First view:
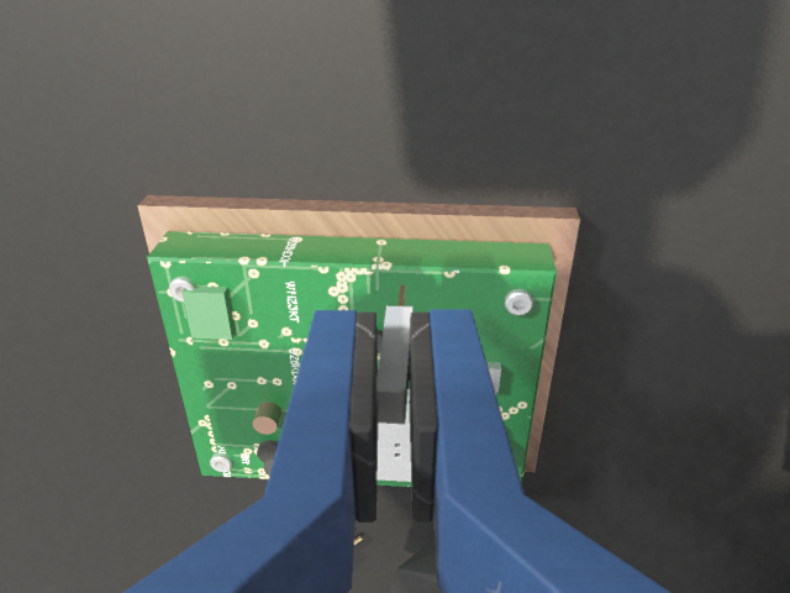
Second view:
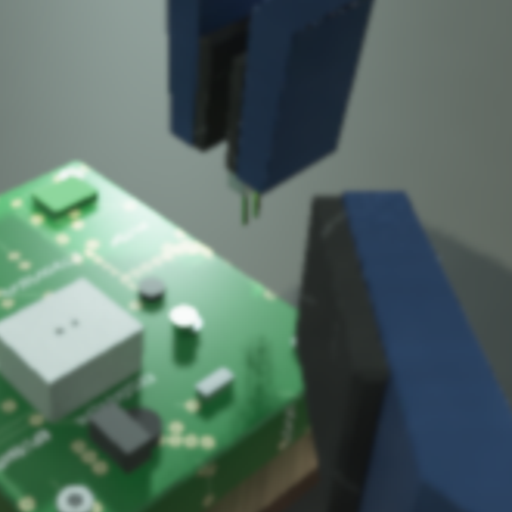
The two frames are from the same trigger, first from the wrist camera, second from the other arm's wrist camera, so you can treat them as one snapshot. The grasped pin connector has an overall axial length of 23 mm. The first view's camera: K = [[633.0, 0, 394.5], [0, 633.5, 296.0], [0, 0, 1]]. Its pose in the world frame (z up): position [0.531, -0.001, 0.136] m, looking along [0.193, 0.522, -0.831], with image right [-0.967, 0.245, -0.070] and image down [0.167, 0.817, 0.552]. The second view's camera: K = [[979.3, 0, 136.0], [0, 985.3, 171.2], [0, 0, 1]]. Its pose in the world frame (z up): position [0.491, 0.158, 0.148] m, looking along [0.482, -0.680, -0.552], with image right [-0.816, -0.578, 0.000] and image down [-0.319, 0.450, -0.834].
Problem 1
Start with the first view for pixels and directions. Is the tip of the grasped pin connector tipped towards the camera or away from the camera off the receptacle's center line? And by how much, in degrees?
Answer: Towards, 4°

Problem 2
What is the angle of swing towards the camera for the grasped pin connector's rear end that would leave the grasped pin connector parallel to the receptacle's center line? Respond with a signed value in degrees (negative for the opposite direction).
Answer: 4

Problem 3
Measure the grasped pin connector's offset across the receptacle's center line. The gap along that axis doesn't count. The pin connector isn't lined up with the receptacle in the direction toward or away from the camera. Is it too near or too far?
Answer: Too near

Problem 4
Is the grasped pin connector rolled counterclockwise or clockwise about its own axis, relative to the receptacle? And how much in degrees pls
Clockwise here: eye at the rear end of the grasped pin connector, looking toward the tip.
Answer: 0°

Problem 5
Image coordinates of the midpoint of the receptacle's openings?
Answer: (397, 450)

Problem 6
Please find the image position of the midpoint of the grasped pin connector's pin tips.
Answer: (402, 293)

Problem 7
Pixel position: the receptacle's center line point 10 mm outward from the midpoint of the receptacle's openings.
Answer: (393, 495)

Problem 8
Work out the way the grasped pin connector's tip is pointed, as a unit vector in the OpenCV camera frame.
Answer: [0.07, -0.60, 0.79]

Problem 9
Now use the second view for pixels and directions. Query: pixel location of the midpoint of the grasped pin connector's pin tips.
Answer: (250, 220)

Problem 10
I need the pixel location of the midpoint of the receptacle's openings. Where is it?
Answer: (67, 327)

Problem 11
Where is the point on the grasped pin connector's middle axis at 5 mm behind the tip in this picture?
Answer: (251, 194)

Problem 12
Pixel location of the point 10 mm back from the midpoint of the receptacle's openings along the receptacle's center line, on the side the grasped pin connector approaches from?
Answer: (64, 270)

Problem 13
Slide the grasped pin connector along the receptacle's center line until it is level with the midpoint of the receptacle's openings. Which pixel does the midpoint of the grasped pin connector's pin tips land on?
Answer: (249, 229)

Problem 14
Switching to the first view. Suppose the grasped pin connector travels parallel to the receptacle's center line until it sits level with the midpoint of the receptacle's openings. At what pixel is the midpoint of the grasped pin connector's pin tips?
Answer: (403, 287)

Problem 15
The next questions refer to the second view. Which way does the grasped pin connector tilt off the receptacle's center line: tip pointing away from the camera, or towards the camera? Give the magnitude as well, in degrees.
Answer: Away, 2°
